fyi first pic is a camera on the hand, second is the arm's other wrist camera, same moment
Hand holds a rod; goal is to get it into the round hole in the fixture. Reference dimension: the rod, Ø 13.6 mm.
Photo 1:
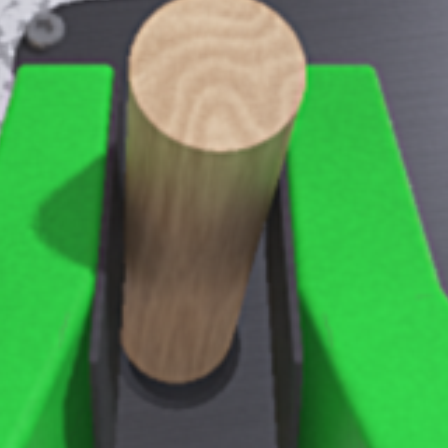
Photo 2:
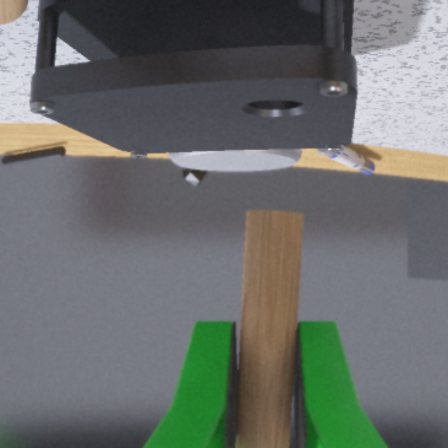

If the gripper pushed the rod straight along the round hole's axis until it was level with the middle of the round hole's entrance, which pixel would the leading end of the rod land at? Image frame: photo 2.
[275, 103]
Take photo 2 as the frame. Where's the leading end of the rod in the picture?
[275, 213]
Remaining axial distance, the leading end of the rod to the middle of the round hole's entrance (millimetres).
27 mm
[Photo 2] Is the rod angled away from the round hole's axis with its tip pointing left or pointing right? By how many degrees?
3° right
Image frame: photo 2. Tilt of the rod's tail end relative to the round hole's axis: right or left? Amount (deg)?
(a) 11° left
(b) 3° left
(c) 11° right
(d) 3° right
b
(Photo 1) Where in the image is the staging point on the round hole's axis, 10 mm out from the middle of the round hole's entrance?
[176, 324]
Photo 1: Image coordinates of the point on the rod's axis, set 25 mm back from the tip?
[187, 256]
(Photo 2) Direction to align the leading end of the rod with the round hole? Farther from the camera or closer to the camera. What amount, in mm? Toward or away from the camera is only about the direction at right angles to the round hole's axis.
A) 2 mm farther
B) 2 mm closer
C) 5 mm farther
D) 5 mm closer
C
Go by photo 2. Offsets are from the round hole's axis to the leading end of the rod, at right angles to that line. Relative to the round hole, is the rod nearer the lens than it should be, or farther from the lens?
Nearer
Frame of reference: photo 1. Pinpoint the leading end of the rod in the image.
[176, 324]
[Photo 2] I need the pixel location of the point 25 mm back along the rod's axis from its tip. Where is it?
[269, 317]
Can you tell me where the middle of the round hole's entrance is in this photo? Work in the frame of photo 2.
[275, 108]
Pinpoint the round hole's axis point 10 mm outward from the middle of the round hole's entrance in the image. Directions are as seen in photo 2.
[275, 147]
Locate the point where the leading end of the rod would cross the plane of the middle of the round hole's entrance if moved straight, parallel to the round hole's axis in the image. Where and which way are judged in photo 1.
[178, 382]
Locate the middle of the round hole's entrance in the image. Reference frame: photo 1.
[177, 345]
